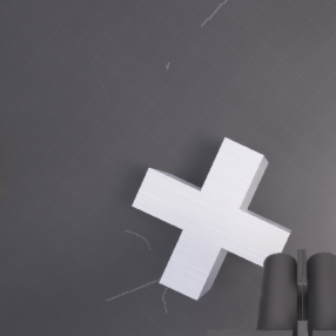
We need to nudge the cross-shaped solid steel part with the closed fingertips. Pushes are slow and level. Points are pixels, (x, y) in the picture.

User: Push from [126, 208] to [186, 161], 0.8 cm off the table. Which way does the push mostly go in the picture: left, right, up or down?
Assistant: right

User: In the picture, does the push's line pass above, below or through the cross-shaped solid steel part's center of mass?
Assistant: Above it

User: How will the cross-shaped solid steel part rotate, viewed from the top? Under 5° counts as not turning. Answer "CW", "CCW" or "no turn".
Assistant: CW
